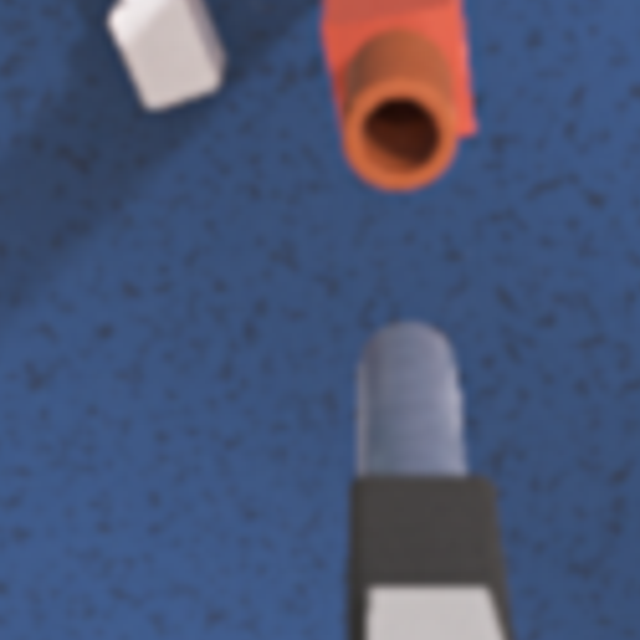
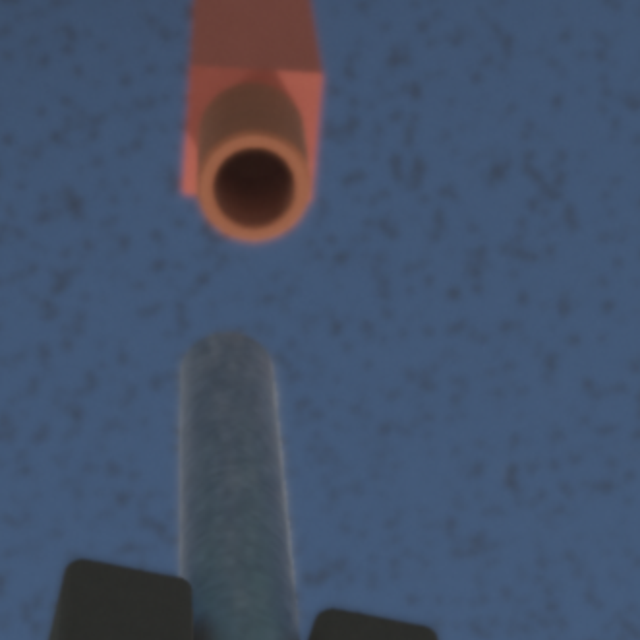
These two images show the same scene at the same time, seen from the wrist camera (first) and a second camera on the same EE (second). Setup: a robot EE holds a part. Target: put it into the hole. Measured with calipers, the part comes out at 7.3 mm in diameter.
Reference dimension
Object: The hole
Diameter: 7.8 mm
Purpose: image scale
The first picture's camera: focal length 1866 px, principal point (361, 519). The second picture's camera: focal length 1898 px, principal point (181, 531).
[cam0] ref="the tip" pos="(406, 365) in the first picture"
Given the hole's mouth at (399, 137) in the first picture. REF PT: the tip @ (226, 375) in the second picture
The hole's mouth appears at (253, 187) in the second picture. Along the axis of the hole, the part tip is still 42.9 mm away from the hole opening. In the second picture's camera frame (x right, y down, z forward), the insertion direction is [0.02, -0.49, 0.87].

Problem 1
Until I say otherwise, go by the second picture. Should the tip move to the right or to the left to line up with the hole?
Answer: Right
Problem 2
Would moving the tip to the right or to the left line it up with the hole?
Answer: Right
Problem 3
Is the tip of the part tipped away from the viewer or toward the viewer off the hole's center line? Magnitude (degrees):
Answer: 1.3° toward
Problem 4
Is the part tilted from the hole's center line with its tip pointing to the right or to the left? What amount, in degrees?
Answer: 1.0° left
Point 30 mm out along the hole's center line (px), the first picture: (399, 265)
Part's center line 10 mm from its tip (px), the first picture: (409, 426)
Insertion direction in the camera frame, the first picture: [0.02, -0.52, 0.85]
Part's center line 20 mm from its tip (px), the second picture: (233, 506)
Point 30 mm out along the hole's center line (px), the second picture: (259, 309)
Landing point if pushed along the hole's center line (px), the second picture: (226, 187)
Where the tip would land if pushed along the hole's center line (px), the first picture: (404, 163)
